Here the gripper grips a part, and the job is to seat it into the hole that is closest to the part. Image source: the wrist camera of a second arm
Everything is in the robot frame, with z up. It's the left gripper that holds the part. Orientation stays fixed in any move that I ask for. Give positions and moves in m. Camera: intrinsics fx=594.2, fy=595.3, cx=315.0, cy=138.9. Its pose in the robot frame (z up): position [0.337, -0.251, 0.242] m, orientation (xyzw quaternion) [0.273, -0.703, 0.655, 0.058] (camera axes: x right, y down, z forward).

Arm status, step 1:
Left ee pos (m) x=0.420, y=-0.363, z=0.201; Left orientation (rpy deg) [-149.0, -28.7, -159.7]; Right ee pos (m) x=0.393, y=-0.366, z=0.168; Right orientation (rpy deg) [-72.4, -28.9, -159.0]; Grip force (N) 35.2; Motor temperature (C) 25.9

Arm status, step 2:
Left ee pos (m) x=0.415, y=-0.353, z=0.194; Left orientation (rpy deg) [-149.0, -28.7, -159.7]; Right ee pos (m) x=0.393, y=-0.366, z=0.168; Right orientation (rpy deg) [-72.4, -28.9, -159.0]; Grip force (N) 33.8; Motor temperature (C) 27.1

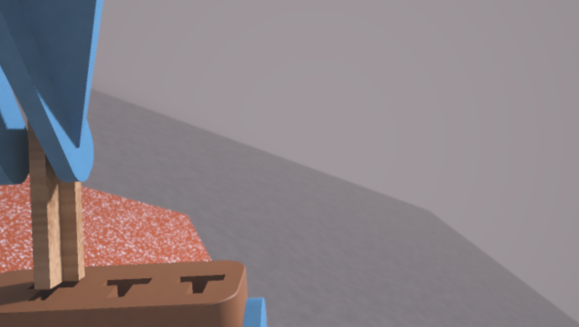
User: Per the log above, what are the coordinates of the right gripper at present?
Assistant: x=0.393, y=-0.366, z=0.168
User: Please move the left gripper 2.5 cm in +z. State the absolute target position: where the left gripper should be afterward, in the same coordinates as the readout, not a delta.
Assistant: x=0.415, y=-0.353, z=0.219
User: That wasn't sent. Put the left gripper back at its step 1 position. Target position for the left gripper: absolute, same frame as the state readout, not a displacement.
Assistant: x=0.420, y=-0.363, z=0.201
